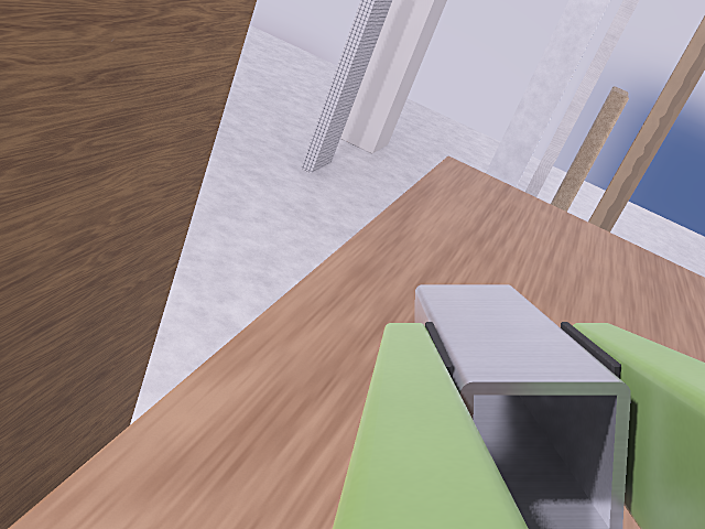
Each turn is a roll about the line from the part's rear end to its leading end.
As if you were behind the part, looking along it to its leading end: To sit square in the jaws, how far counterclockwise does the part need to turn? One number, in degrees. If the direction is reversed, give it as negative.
0.0
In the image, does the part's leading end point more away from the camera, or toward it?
away
